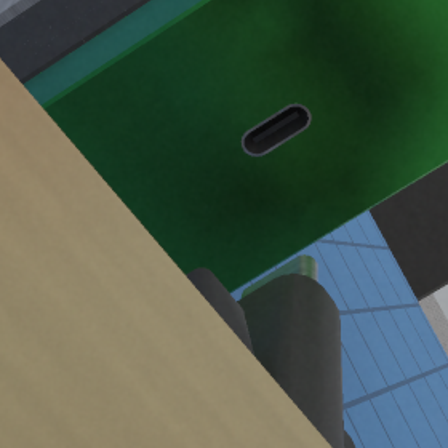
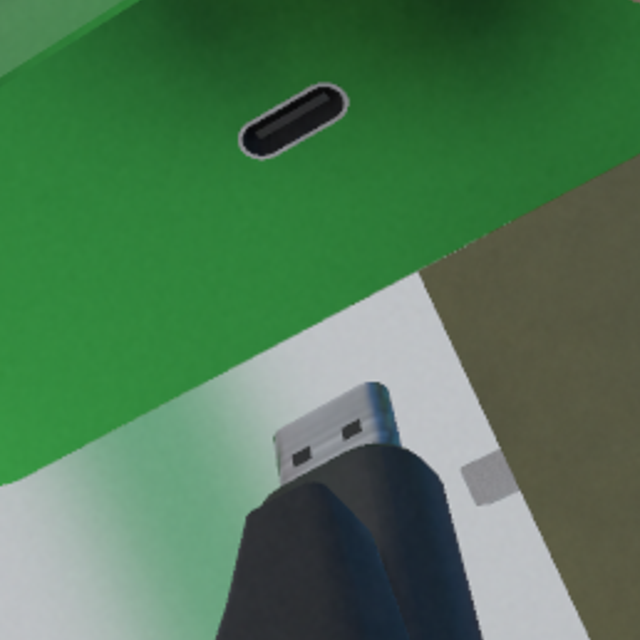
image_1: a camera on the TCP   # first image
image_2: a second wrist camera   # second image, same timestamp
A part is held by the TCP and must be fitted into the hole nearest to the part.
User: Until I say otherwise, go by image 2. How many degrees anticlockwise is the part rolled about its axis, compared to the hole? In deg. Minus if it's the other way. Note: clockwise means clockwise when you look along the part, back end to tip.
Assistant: 1
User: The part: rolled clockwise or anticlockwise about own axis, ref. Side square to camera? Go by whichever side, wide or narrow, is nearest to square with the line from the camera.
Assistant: anticlockwise
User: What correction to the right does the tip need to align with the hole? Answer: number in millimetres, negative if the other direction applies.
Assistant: -0.5
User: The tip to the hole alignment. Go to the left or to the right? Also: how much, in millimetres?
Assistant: left, 0.5 mm
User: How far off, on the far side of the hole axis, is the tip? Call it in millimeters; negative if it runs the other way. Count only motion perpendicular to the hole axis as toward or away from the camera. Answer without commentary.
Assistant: 0.5
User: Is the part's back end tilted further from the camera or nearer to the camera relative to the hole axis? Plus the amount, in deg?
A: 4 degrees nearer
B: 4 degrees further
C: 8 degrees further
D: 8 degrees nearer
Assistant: B
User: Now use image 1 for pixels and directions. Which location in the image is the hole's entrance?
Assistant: (276, 130)
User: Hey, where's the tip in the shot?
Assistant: (279, 280)
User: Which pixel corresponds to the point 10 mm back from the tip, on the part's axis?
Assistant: (274, 343)
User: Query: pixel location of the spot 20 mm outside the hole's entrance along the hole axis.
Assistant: (281, 213)
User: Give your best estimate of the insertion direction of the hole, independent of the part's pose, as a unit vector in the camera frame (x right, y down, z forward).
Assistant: [-0.04, -0.28, 0.96]
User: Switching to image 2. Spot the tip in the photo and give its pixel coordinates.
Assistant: (330, 414)
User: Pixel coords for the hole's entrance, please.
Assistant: (292, 121)
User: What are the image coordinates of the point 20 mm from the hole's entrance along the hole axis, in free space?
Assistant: (308, 279)
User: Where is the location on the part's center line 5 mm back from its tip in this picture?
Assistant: (341, 475)
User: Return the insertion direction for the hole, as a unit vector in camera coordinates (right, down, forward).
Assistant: [0.00, -0.54, 0.84]
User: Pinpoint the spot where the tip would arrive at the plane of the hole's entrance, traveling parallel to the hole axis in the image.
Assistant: (299, 126)
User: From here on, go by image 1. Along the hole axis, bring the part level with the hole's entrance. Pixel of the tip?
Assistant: (271, 126)
